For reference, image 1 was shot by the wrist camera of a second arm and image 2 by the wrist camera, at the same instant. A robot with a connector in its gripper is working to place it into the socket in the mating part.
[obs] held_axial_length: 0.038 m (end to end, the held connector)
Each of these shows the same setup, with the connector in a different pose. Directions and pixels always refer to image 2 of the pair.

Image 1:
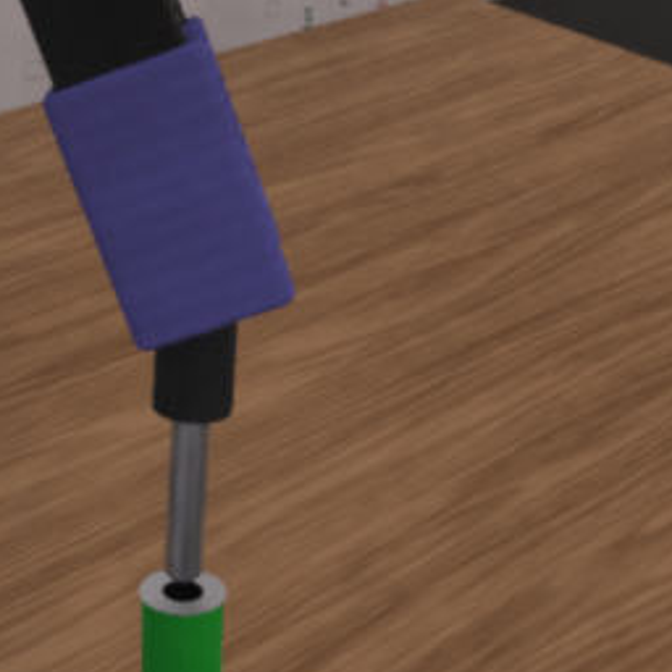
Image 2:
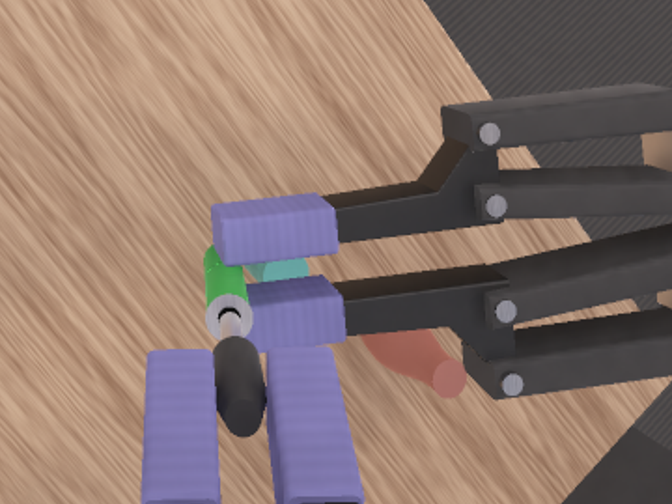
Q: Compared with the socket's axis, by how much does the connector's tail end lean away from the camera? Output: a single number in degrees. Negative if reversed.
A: -2

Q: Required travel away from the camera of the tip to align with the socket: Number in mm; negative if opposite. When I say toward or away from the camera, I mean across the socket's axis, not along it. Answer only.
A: 0.0

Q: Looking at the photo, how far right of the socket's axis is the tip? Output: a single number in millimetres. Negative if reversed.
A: 0.0

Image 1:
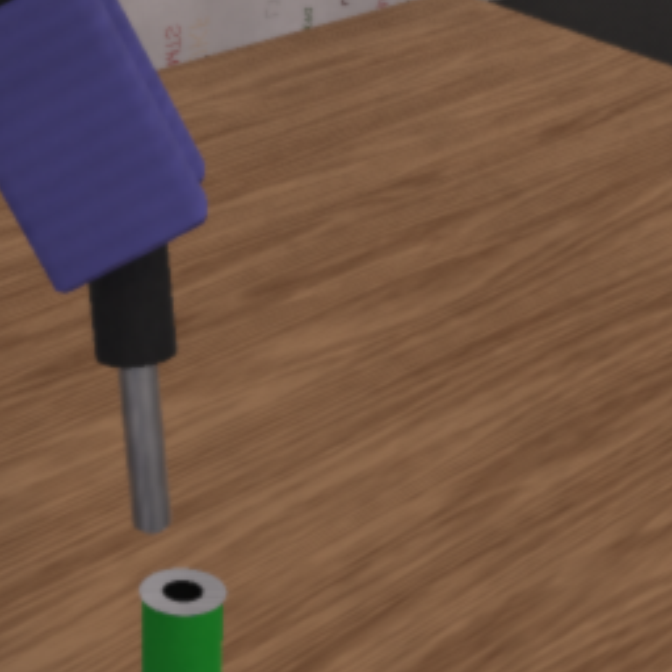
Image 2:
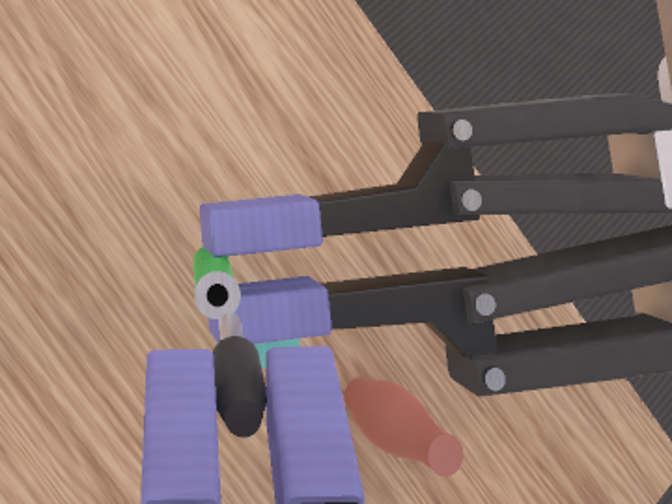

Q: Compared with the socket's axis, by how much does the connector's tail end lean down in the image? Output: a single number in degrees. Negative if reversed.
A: 5

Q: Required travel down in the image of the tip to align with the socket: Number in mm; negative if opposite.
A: -3.0

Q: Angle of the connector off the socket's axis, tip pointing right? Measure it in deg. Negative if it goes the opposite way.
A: 1

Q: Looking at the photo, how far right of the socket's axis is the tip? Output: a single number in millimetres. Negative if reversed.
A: 1.9

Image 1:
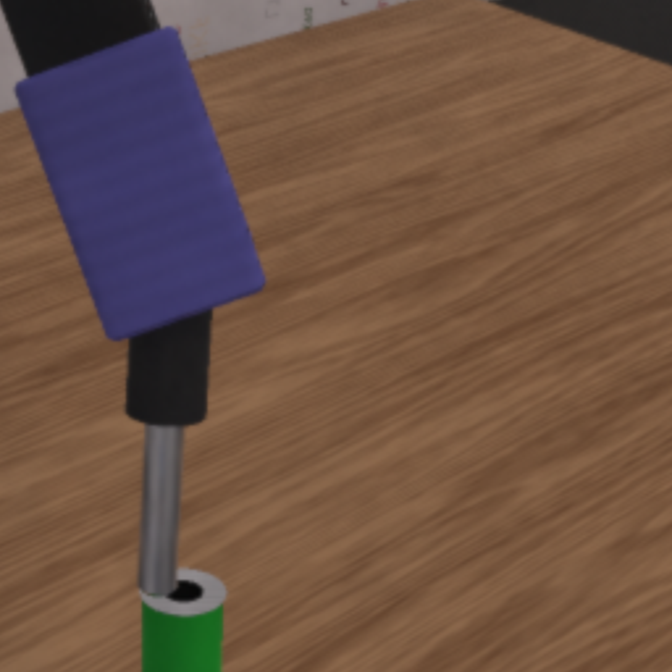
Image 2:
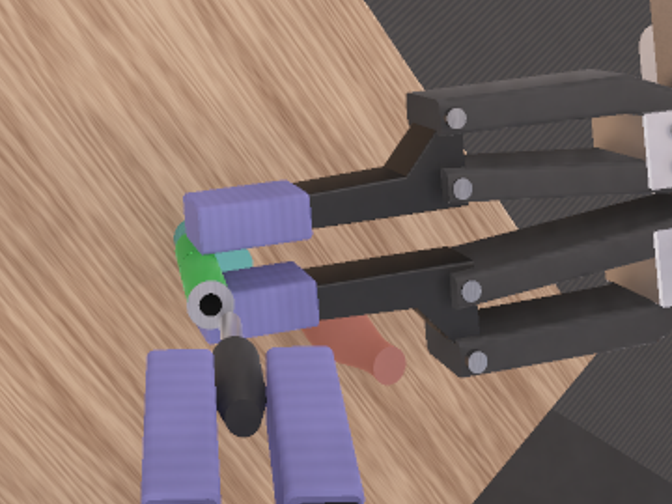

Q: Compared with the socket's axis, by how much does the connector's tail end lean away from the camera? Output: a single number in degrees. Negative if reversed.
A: -4

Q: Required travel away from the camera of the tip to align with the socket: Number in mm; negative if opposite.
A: -3.5

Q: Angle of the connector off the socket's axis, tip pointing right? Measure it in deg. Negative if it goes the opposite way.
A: 4

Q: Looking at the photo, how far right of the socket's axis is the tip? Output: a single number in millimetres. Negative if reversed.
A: 2.3

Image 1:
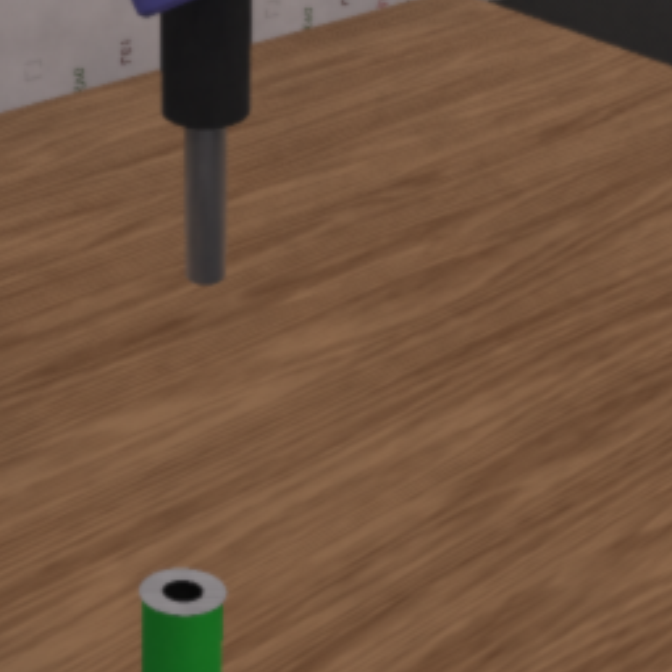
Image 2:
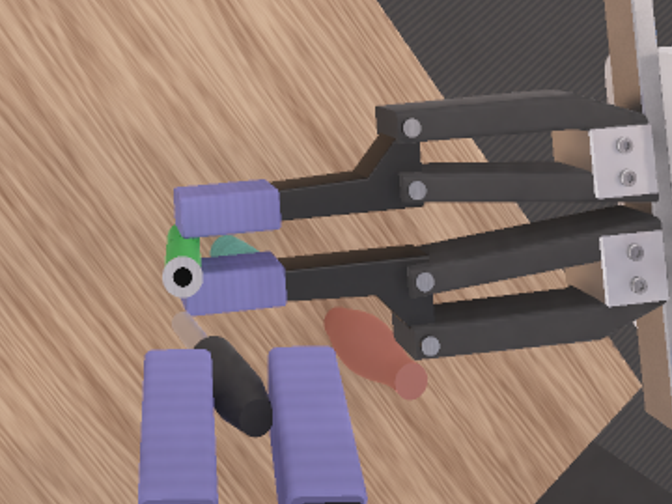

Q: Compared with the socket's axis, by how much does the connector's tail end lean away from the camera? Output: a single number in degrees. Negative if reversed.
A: 0

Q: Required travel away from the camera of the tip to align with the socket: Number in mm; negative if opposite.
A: 1.9

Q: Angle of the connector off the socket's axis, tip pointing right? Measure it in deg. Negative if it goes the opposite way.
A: -16

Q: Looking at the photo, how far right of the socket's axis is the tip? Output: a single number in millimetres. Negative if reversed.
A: -0.1
